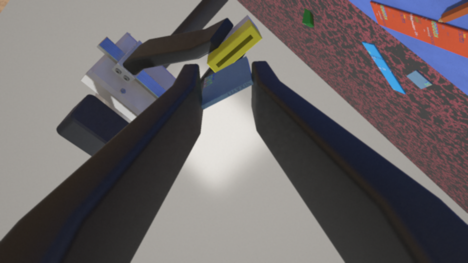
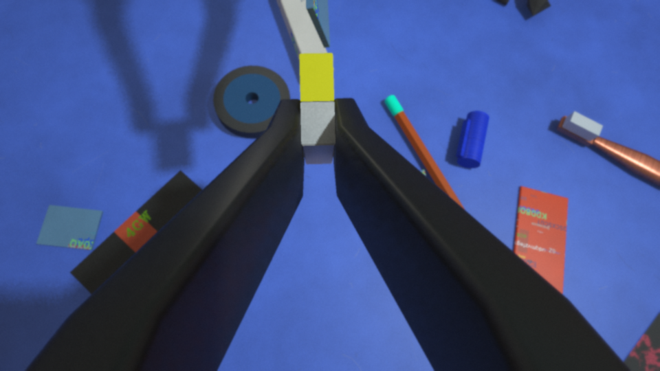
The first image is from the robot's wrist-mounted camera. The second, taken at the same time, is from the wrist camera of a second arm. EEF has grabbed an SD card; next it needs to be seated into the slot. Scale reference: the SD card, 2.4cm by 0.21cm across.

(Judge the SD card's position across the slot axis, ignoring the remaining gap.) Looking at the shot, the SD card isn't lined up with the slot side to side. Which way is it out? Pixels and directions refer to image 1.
Left
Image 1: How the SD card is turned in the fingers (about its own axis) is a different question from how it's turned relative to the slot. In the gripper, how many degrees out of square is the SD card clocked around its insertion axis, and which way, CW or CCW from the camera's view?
26.7° CCW
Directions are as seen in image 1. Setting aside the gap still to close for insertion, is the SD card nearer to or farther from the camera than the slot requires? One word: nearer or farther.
farther
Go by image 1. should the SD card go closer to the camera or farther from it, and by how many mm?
closer to the camera, 5 mm
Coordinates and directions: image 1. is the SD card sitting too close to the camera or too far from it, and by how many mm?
too far from the camera, 5 mm
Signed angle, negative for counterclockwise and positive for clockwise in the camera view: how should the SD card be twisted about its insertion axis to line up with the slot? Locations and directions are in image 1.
-12.1°
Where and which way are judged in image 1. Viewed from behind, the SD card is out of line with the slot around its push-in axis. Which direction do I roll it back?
Counterclockwise
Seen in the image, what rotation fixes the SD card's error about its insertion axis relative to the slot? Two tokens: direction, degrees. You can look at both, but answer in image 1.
anticlockwise 12.1
